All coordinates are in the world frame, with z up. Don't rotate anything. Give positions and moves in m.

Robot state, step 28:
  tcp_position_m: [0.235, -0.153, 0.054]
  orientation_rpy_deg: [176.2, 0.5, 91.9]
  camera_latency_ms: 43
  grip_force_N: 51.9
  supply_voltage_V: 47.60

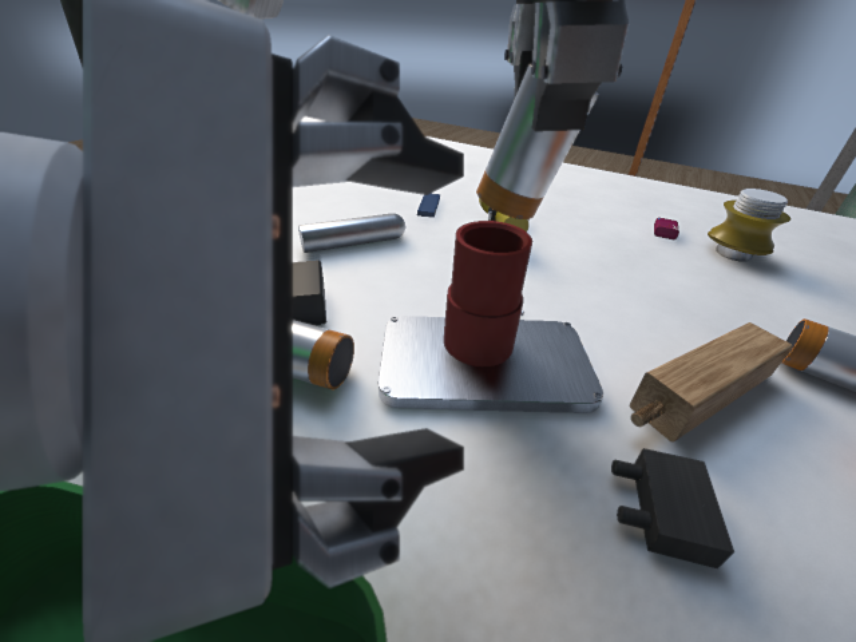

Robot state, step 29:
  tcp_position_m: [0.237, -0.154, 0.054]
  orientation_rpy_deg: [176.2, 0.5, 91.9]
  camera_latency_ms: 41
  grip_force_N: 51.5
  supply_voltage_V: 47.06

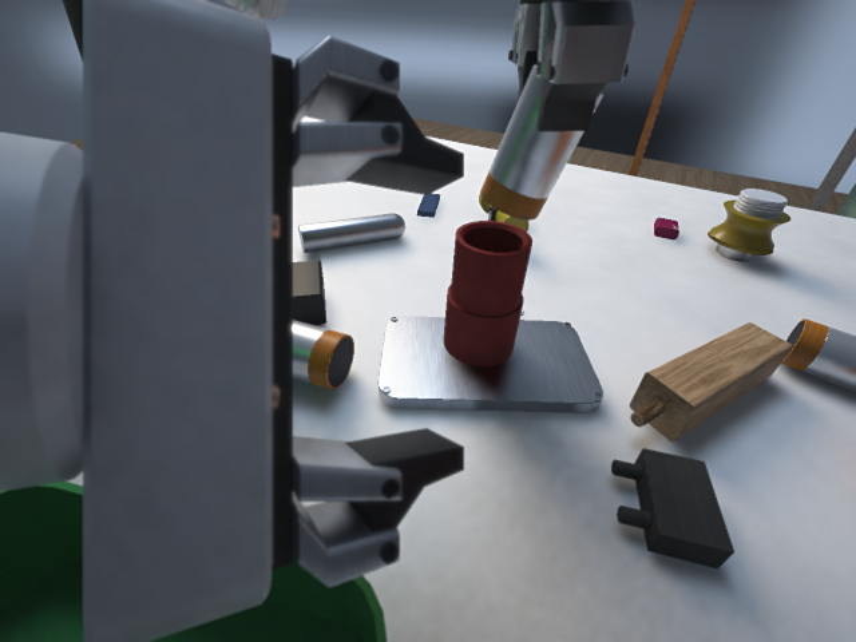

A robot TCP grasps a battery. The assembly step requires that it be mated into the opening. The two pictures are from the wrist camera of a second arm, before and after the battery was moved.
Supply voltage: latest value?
47.06 V
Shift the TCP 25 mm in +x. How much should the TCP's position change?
[0.025, 0.000, 0.000]
